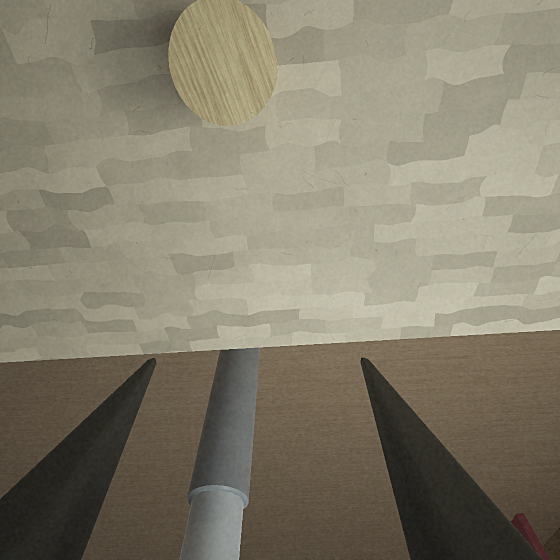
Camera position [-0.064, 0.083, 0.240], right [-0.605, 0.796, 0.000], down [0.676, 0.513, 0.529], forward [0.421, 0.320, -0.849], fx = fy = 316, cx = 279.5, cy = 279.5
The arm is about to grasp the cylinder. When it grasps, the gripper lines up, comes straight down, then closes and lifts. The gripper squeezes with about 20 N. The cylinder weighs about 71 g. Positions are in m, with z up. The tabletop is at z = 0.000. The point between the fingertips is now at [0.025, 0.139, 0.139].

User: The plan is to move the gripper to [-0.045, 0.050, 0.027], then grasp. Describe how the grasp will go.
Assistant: It's held firmly, and lifts cleanly.

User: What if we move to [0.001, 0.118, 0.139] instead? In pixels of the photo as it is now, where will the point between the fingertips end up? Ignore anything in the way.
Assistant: [251, 302]

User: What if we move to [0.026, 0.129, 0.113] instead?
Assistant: [244, 314]
